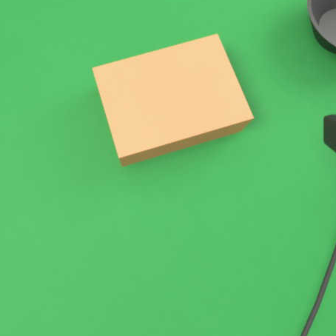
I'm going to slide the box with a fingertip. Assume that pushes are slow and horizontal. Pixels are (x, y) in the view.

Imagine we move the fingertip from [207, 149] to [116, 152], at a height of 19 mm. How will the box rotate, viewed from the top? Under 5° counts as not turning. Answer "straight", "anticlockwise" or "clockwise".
clockwise
